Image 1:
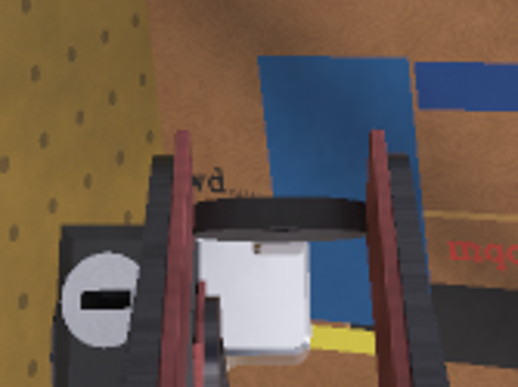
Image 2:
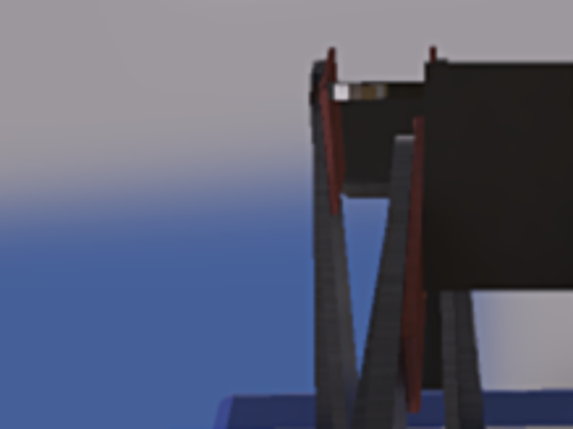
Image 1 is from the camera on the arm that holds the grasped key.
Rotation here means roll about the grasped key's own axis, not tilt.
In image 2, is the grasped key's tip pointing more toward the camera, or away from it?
toward
